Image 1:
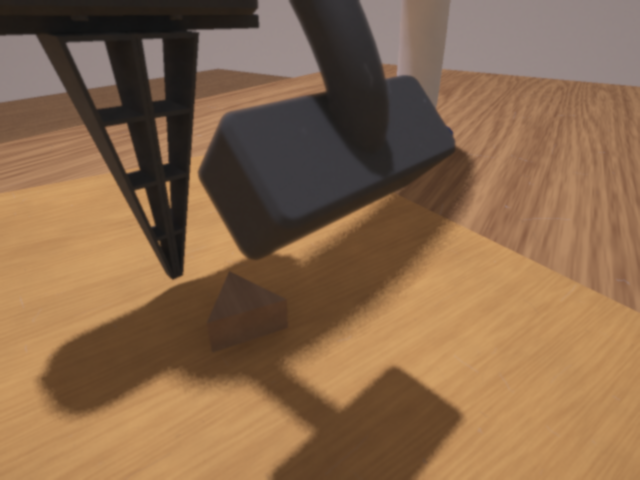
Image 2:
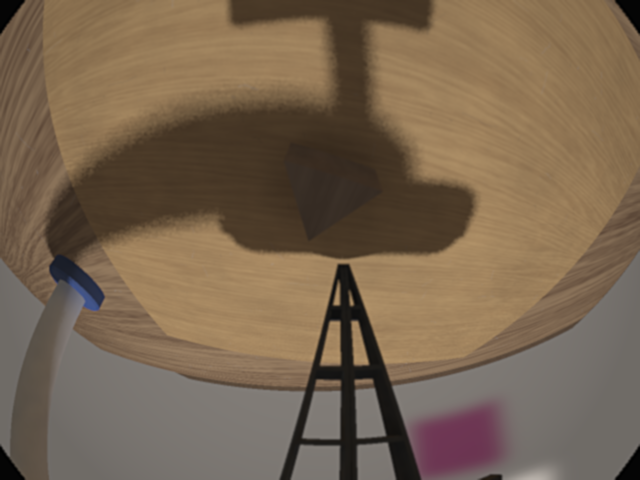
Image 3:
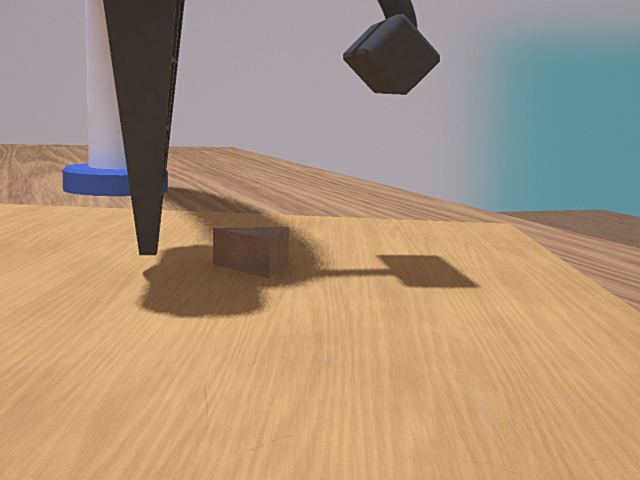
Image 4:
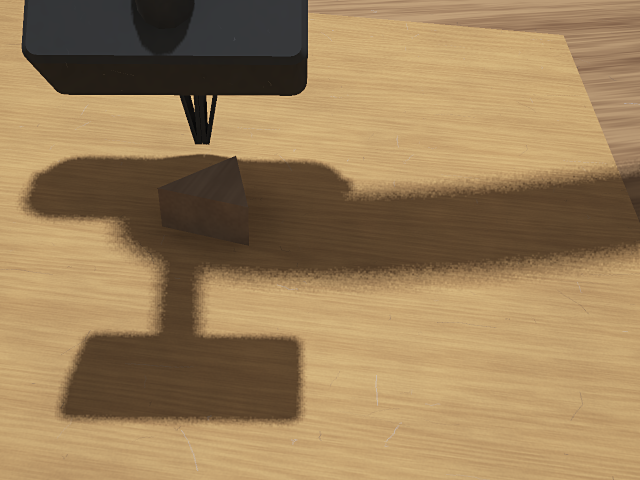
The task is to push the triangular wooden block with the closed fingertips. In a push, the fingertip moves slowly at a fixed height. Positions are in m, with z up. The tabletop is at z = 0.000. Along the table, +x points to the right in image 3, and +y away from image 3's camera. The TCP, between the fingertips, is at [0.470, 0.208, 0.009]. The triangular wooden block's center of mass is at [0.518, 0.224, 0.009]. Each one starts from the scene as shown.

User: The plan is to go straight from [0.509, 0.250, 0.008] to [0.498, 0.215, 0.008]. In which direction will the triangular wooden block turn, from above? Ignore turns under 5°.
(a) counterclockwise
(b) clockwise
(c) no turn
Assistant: a

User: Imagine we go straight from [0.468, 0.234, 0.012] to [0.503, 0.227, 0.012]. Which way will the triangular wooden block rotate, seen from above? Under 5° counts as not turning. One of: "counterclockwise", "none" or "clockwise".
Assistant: none

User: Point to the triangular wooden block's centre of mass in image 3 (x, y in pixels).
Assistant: [257, 249]

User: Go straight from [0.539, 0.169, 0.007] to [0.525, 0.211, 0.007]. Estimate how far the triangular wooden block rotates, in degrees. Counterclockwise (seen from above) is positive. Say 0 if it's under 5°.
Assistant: 0

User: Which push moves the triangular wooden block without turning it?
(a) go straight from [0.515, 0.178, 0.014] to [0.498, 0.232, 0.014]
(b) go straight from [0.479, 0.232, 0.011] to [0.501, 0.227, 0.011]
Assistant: (b)
